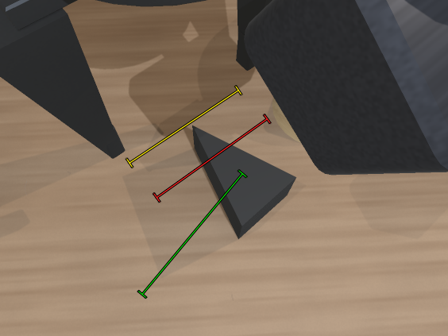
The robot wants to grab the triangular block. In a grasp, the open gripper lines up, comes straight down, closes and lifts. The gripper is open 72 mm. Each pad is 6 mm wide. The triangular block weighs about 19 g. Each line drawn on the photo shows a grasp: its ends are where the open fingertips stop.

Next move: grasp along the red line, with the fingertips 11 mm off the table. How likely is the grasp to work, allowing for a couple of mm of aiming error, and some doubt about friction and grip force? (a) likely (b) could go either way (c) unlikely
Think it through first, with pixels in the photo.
Open fingertips: (156, 197) and (267, 118)
Way in: clear.
The fingers overlap it by 12 mm from their tips.
Width at the pads: 12 mm
Once gripped, the pads press on it about 20° from head-on.
Weight: about 19 g
Center of mass: (240, 184), 20 mm horizontally from the middle of where it's gripped
The pads can hold that.
Answer: a
